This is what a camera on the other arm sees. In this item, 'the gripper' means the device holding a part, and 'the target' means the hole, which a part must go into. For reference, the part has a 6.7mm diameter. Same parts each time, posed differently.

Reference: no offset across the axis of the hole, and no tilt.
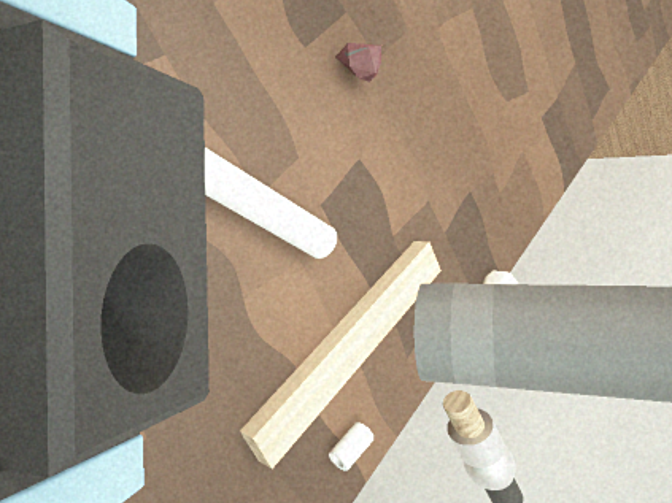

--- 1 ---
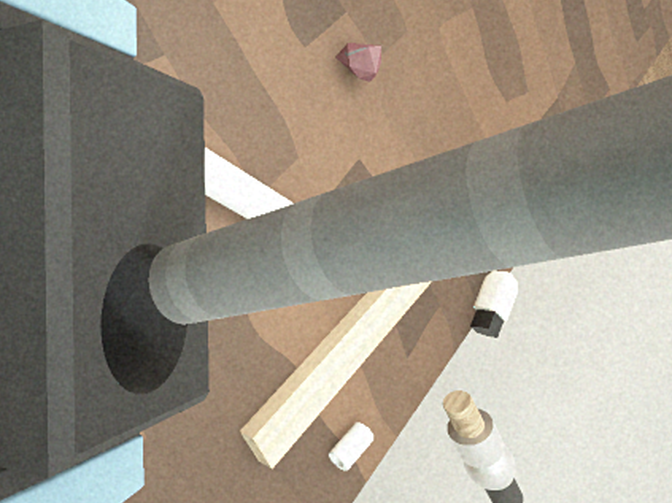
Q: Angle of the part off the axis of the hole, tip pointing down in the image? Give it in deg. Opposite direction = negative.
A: 9
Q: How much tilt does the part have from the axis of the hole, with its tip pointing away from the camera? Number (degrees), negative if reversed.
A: 20
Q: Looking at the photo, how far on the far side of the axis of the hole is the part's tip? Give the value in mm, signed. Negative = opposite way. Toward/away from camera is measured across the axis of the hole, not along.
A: -1
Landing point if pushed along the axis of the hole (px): (142, 283)

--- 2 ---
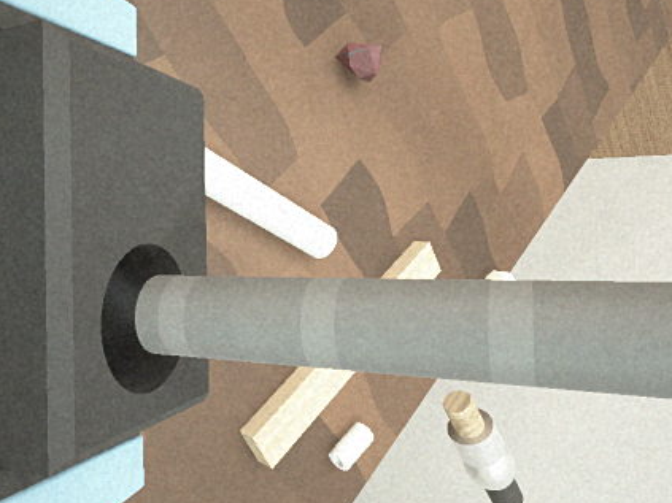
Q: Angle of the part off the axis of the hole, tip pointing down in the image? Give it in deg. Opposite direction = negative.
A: 0
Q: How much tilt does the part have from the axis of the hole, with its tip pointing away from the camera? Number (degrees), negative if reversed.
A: 0
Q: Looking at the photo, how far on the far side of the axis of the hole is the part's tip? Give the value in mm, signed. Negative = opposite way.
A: 0
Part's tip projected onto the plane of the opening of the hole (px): (148, 313)

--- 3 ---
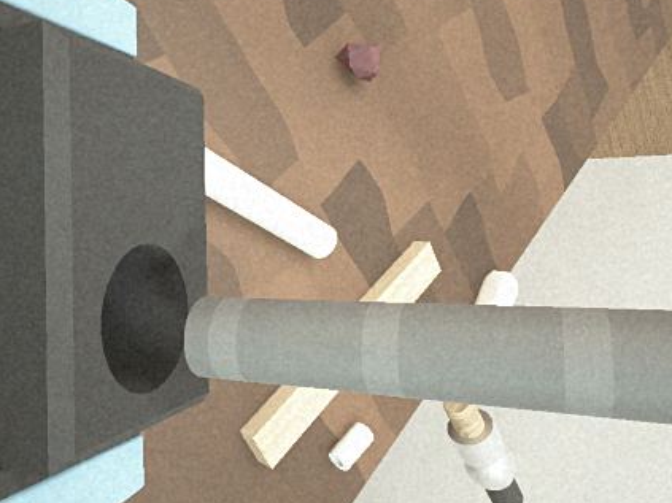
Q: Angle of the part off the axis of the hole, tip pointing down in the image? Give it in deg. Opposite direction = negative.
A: 0
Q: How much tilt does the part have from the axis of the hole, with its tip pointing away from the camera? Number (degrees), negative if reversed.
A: 0
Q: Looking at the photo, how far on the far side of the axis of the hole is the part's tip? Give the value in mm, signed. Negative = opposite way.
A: 1
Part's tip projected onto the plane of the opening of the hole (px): (155, 333)

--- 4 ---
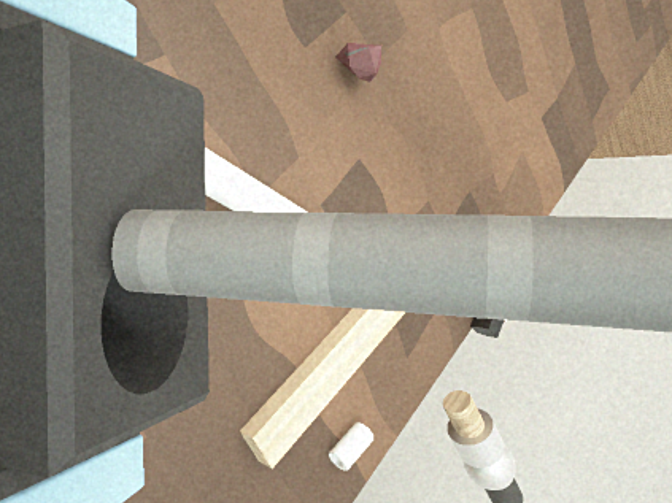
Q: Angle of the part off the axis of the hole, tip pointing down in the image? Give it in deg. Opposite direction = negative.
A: -3
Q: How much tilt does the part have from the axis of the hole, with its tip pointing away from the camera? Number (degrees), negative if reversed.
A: -6
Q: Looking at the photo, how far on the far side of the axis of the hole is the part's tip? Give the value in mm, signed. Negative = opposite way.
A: -4
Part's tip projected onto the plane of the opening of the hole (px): (124, 250)

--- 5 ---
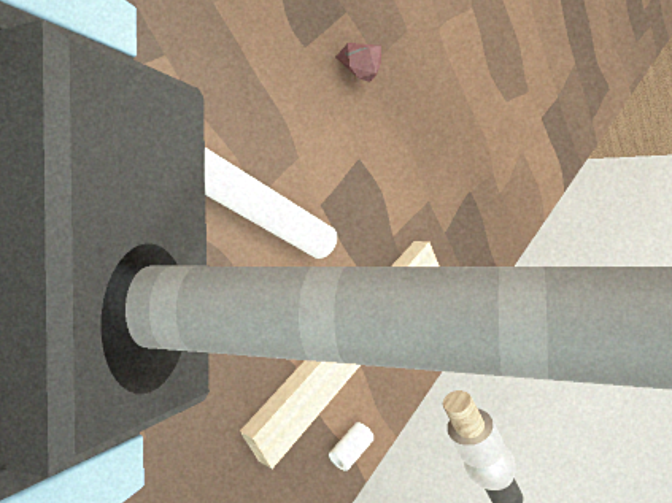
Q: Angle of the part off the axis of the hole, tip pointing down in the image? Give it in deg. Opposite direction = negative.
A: 0
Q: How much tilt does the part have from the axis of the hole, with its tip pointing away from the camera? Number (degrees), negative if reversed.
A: 0
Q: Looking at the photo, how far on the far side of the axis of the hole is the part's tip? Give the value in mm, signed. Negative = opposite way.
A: -2
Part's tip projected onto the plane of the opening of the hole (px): (133, 305)

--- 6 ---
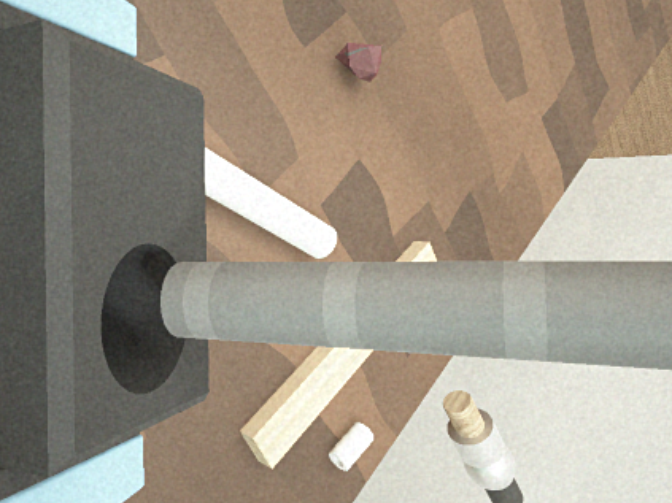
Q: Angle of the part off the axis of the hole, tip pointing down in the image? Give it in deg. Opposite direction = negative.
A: 0
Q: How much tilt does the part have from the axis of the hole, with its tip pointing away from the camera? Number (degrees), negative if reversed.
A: 0
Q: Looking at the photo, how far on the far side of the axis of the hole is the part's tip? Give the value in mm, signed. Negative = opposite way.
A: 2
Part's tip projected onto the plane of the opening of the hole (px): (164, 298)

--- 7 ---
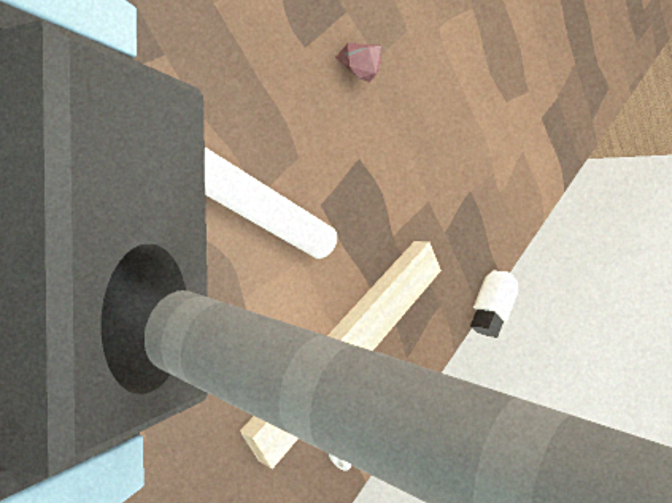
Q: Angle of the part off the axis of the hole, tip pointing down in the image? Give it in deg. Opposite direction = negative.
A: -12
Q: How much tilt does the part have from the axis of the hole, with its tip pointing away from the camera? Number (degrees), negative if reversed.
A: 18
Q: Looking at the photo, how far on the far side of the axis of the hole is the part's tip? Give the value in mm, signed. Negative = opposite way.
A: -1
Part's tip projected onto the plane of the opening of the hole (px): (139, 328)
